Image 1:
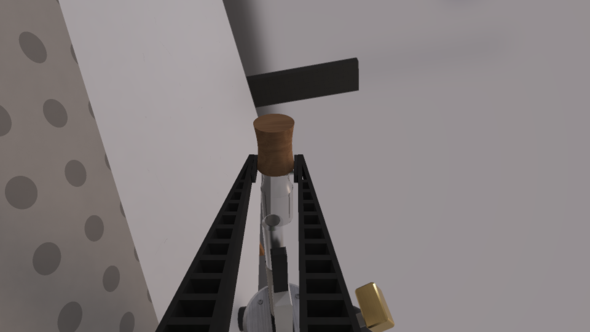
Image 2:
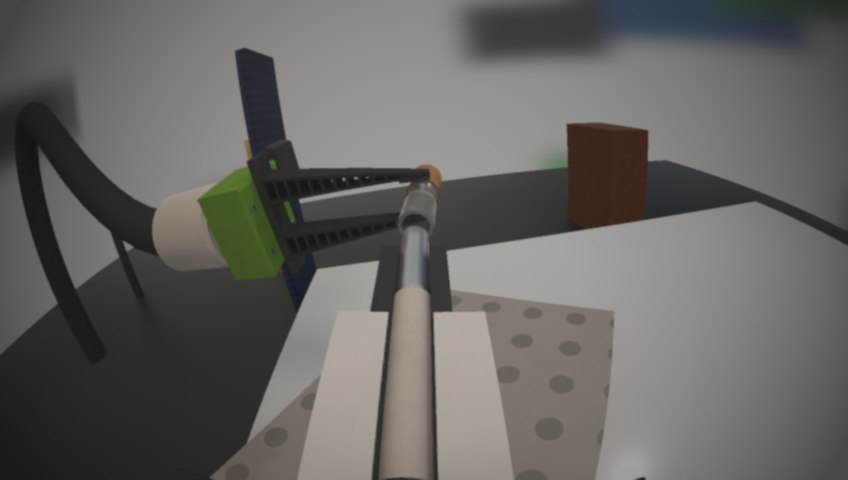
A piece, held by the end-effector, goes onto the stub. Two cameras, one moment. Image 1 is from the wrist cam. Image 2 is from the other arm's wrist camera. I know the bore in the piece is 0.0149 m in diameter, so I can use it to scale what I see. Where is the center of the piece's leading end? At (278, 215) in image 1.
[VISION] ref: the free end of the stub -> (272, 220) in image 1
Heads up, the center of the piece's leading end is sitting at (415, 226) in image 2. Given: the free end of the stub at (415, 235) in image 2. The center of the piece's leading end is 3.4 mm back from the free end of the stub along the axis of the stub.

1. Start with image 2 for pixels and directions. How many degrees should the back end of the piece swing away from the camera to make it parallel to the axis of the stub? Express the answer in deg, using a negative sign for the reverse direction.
1
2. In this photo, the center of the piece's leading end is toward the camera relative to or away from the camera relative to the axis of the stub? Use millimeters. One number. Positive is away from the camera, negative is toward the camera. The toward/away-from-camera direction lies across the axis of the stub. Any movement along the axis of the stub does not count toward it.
-4
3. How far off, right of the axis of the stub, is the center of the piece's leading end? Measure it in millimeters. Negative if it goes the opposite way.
0
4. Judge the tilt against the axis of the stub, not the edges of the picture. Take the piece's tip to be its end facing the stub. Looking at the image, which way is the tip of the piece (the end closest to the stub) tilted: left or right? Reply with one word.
left
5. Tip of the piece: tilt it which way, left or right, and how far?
5° to the right
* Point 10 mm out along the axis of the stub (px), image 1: (271, 209)
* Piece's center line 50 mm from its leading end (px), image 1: (275, 148)
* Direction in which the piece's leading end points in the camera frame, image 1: [0.00, 0.82, 0.57]
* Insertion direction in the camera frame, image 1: [0.00, 0.76, 0.65]
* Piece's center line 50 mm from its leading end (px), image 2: (424, 187)
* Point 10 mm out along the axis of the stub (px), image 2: (415, 226)
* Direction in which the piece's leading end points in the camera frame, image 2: [-0.09, 0.53, -0.84]
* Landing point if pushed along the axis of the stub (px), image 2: (415, 229)
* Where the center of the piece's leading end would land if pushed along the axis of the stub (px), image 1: (278, 219)
